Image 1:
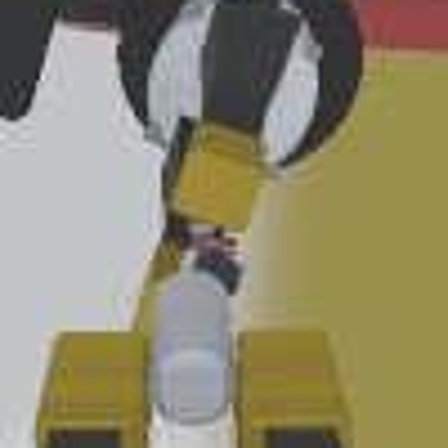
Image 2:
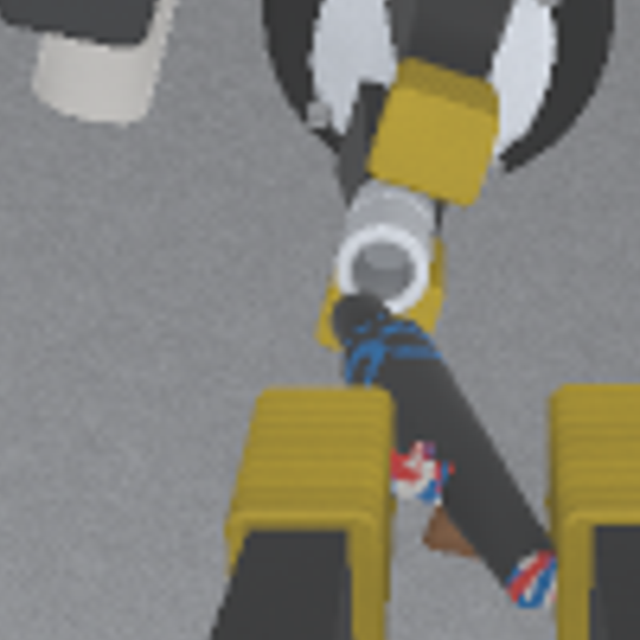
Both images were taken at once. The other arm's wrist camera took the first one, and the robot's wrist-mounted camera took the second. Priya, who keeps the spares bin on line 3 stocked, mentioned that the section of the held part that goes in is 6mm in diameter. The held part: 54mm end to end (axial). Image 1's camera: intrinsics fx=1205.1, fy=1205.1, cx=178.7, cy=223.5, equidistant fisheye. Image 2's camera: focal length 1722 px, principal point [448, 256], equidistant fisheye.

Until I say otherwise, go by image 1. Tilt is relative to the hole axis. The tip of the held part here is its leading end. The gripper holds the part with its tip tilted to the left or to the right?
The tip is tilted to the right.

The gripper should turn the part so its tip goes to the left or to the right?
So the tip goes to the left.

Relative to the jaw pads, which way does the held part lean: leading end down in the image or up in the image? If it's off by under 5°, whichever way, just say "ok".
Up

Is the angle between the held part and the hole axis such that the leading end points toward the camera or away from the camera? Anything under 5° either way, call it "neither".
Toward

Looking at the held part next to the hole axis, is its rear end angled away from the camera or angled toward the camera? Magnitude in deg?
18° away

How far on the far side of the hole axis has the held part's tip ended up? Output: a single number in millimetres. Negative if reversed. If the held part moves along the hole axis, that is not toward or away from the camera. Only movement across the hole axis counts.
-0.9

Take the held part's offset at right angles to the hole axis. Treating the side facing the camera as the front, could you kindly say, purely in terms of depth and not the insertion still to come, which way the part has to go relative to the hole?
Toward the back
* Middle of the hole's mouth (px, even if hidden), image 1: [191, 303]
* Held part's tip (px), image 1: [217, 278]
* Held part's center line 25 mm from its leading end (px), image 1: [208, 263]
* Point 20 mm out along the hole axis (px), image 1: [190, 246]
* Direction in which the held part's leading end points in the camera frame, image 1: [0.03, 0.05, -1.00]
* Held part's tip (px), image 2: [358, 317]
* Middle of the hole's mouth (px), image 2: [381, 272]
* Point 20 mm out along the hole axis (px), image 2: [370, 334]
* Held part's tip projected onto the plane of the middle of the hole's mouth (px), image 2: [362, 300]
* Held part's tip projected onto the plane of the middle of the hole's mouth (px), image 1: [218, 296]
